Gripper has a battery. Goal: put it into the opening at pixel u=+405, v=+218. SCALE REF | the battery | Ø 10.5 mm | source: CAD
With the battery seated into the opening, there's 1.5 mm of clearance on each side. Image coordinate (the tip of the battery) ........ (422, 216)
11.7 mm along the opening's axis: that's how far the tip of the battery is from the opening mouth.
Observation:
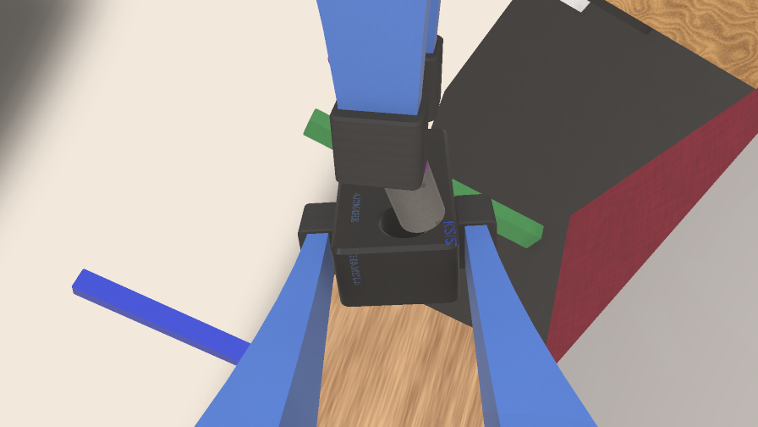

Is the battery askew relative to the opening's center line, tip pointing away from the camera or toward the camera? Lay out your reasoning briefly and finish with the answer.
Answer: Tip at (422, 216)
10 mm back along its center line: (409, 184)
If it were straight, that would be at (420, 180)
The difference has a component of 2.2 px toward the camera
At about 2.82 px/mm, that's 2.2 / 2.82 = 0.8 mm
Its back end leans asin(0.8 / 10) = 5° that way, so its tip points away from the camera
Final answer: away
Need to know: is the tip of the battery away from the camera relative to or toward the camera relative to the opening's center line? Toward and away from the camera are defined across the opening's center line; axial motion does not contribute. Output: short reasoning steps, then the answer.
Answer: Tip at (422, 216), opening at (405, 218)
Gap along the axis ≈ 11.7 mm
Pushed straight in, it lands at (424, 254)
Its miss has a component of 36.8 px toward the camera
Scale that way ≈ 2.73 px/mm
Offset = 36.8 / 2.73 = 13.5 mm
Final answer: toward
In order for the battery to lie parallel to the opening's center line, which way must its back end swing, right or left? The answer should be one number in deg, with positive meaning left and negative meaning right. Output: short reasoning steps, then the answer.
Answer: Tip at (422, 216)
10 mm back along its center line: (409, 184)
If it were straight, that would be at (420, 180)
The difference has a component of 11.0 px left
At about 4.71 px/mm, that's 11.0 / 4.71 = 2.3 mm
Its back end leans asin(2.3 / 10) = 13° that way, so its tip points right
Final answer: -13
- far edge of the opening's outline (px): (404, 202)
